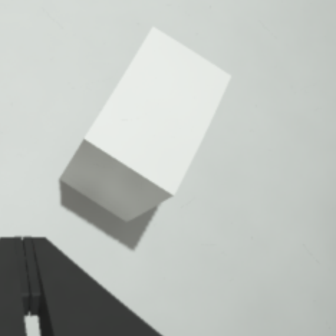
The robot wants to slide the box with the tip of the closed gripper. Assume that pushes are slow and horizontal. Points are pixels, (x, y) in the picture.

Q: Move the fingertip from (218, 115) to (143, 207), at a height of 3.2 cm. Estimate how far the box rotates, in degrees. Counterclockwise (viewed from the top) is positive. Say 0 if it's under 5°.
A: -8
